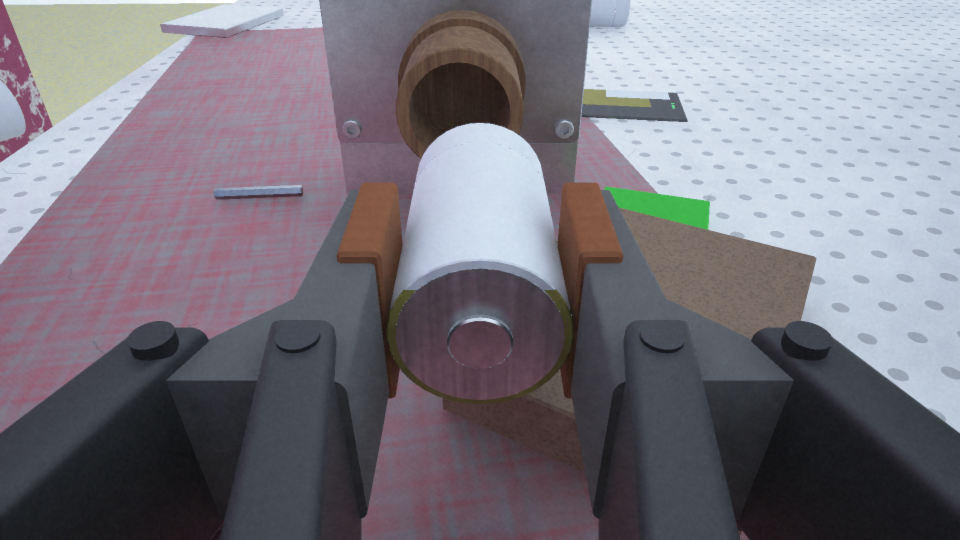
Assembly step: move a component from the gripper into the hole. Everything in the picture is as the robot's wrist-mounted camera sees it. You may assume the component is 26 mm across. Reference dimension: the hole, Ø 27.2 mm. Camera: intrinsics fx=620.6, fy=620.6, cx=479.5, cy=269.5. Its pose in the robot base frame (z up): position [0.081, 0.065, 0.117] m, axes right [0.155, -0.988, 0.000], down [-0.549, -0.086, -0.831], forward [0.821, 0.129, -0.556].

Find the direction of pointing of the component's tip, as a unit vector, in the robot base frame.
[0.99, 0.16, -0.01]

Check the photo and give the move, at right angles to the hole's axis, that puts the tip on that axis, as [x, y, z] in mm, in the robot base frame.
[-0.8, 5.3, -1.4]

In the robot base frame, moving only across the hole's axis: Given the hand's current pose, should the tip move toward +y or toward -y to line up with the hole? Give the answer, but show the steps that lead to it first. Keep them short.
Move to the right ≈ -5.3 mm, along [0.15, -0.99, -0.05]
Move away from the viewer ≈ 1.6 mm, along [-0.01, 0.05, -1.00]
y: -5.3 × -0.99 + 1.6 × 0.05 = 5.3 mm
So: +y

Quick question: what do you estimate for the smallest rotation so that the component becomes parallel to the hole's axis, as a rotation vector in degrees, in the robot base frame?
[0, 0, 0]

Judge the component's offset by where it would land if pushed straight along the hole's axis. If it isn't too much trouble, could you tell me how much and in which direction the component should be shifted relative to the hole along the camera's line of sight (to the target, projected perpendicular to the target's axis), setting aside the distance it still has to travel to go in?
1.6 mm away from the camera

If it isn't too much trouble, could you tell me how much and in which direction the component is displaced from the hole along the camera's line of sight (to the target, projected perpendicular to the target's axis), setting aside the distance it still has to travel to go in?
1.6 mm toward the camera
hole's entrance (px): x=459, y=114
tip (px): x=479, y=183
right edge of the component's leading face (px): x=542, y=185
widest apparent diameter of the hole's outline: 102 px
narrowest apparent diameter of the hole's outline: 98 px
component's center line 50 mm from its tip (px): x=480, y=339
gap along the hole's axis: 44.8 mm
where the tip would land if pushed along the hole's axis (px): x=479, y=109
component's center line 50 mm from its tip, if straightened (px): x=479, y=341
